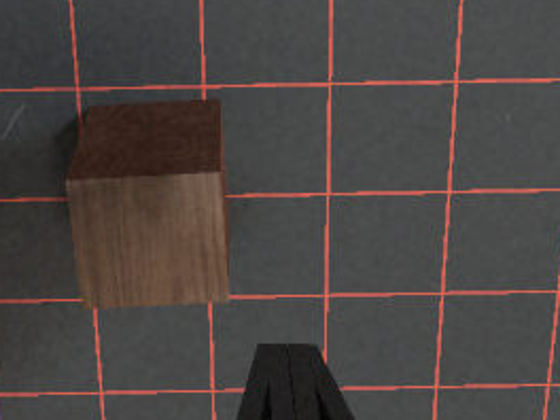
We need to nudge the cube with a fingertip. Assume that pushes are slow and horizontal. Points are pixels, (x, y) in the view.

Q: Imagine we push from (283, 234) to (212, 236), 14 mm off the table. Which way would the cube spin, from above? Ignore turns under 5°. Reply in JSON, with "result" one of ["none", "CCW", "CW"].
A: {"result": "CW"}
